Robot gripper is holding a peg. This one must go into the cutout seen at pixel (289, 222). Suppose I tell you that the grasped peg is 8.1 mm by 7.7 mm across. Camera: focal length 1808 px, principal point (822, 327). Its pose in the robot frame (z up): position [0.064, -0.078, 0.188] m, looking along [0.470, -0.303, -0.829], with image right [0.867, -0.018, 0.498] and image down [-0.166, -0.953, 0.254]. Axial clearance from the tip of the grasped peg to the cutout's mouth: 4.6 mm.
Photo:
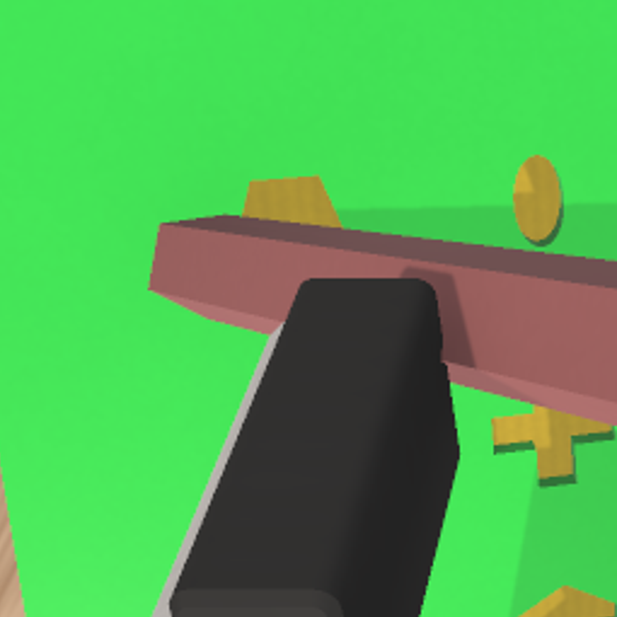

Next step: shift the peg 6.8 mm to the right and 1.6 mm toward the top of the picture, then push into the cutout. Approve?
Not yet. Swing the peg's back end 20.2 deg to the left and 8.7 deg toward the bottom of the picture, pivoting on its tip. Then make that move, and push it straight in.

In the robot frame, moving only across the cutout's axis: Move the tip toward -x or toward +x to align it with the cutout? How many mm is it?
6.6 mm +x

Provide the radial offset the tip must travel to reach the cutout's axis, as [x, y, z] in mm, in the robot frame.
[6.6, 1.5, 1.5]

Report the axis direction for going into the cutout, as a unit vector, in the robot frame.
[0.22, 0.00, -0.97]

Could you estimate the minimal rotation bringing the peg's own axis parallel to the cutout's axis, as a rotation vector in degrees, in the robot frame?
[8, -20, 2]

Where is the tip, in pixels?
(199, 263)

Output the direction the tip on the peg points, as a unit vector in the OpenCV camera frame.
[-0.60, -0.09, 0.80]

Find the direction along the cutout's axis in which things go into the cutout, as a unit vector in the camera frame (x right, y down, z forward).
[-0.29, -0.28, 0.91]

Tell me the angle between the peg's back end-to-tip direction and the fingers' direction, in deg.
45.7

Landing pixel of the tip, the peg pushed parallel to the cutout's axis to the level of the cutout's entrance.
(200, 249)

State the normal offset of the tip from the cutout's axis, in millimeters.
7.0
